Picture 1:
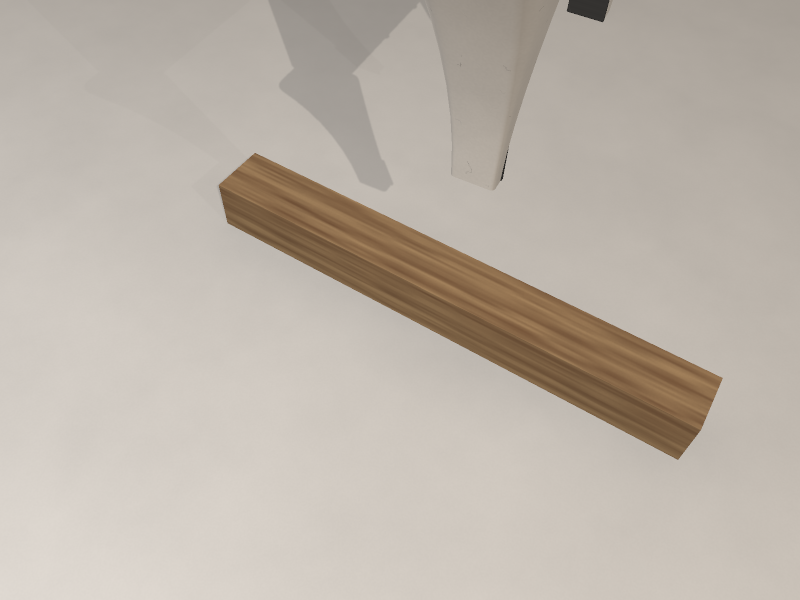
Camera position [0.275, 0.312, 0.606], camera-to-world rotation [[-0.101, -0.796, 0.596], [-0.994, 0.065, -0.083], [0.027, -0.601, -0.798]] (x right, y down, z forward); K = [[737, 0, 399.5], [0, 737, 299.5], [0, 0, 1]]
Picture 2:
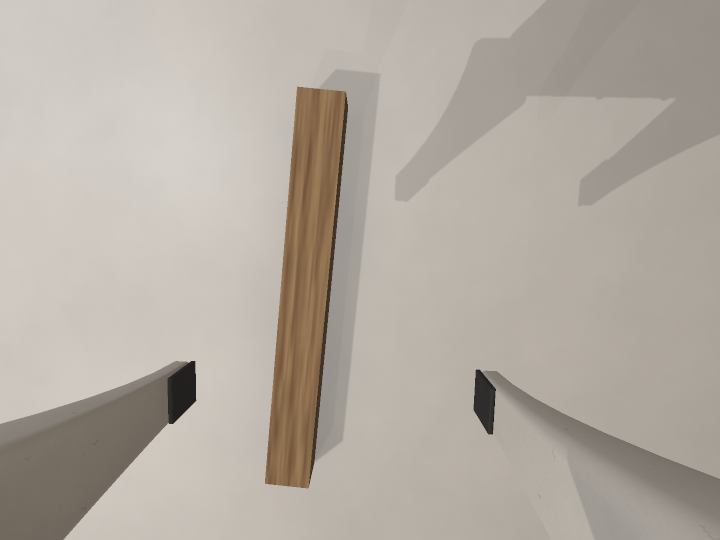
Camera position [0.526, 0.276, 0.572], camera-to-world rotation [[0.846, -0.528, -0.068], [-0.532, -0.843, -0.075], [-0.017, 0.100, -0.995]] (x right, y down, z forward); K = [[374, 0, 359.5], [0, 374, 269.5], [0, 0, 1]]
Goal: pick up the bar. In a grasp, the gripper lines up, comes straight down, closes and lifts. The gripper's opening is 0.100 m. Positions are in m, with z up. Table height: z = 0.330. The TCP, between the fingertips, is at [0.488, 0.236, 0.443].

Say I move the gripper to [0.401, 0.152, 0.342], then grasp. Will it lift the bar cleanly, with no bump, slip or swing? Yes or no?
No

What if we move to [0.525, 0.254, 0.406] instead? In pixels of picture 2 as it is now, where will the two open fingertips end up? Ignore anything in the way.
[278, 273] and [502, 279]

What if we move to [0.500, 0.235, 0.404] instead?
[258, 335] and [474, 341]

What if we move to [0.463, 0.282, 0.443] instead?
[66, 310] and [347, 318]
